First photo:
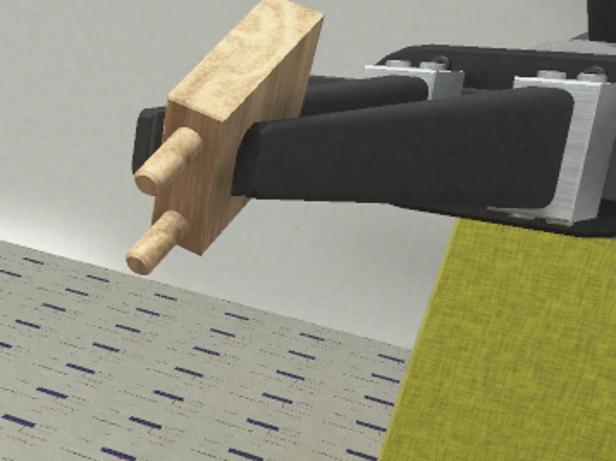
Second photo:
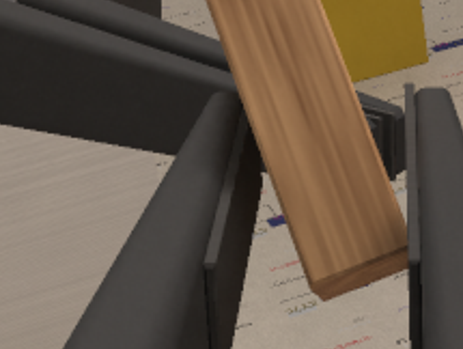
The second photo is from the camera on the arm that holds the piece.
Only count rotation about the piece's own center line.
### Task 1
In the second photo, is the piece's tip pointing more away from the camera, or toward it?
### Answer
away

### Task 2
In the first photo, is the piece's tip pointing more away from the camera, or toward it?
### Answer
toward

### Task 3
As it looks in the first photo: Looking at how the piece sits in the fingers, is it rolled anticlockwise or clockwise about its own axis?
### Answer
clockwise
